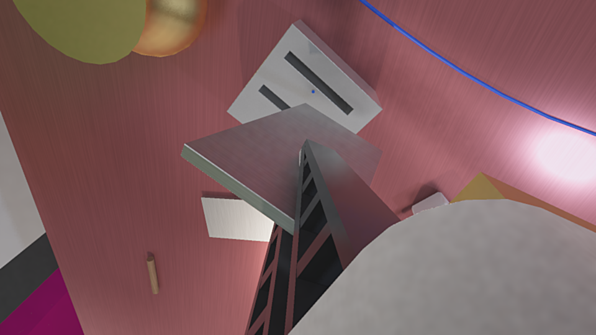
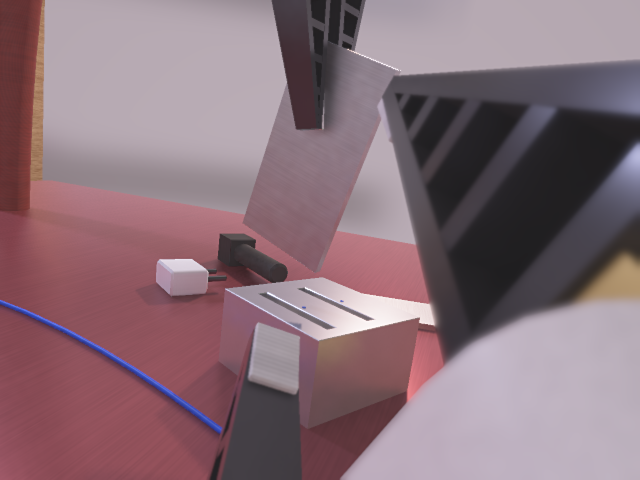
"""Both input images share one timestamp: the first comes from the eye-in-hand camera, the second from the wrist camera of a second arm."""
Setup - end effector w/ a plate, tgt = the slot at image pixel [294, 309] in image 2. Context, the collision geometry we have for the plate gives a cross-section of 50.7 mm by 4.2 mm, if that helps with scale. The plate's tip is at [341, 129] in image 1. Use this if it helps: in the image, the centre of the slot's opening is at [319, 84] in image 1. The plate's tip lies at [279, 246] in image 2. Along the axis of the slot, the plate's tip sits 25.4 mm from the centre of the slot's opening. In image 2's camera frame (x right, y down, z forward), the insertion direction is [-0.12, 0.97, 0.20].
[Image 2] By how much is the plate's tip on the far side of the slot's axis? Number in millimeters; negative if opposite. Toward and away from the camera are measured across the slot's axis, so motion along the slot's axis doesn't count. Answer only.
+20.2
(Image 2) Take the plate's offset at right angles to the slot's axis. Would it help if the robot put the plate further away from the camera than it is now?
No
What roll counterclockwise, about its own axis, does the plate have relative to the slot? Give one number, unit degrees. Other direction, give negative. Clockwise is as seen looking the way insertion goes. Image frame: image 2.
+15
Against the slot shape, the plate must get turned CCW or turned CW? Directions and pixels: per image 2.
CW
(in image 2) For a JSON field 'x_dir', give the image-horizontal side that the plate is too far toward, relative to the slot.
left
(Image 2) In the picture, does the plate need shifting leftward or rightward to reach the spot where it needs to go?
It needs shifting rightward.
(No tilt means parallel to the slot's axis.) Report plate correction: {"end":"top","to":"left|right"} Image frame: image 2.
{"end":"top","to":"left"}
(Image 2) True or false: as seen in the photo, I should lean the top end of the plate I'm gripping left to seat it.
True
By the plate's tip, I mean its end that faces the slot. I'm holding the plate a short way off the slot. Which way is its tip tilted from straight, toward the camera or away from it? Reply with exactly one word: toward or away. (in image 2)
away
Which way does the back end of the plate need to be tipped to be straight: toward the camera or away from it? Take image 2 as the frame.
The back end needs to be tipped away from the camera.
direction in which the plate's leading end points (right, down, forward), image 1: [0.36, -0.31, 0.88]
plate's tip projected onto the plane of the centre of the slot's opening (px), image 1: [341, 113]
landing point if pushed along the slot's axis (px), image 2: [274, 294]
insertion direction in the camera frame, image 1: [0.11, -0.50, 0.86]
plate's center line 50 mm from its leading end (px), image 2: [312, 154]
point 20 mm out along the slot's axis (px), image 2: [299, 269]
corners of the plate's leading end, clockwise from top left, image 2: [242, 223], [247, 222], [319, 271], [314, 273]
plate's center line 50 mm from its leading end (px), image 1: [314, 153]
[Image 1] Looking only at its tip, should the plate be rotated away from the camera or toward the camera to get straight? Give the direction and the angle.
Toward the camera, 11°
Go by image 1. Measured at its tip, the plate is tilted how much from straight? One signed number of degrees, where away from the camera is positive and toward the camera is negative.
+11°
